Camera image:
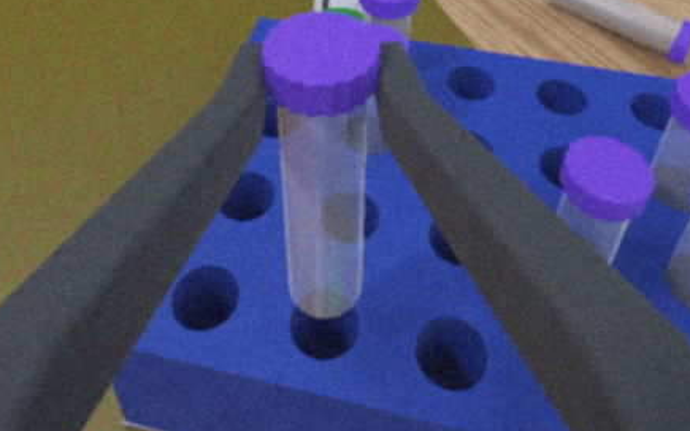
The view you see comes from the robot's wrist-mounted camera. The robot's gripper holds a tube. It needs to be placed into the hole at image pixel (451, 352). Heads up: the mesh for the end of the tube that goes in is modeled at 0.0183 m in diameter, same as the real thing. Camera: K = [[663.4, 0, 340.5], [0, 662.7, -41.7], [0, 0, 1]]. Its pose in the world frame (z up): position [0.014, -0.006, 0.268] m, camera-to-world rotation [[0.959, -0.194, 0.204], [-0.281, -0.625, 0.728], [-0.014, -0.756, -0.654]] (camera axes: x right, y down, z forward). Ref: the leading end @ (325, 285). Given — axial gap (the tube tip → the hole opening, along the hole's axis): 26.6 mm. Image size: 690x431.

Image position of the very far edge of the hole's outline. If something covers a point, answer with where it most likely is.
(452, 316)
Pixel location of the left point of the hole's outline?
(415, 345)
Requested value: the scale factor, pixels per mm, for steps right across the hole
3.8
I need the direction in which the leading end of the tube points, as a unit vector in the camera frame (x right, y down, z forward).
[0.00, 0.86, 0.52]
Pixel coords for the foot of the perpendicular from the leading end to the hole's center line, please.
(462, 298)
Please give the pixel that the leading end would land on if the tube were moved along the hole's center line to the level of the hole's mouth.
(325, 339)
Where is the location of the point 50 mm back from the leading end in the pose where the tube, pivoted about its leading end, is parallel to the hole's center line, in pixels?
(325, 152)
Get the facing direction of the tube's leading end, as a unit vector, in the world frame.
[-0.06, -0.16, -0.99]
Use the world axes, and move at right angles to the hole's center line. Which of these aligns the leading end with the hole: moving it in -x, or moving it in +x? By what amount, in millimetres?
+x, 31.8 mm
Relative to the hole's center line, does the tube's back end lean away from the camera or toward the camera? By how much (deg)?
Away, 2 degrees
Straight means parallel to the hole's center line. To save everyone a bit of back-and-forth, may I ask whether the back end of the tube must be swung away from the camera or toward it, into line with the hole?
Toward
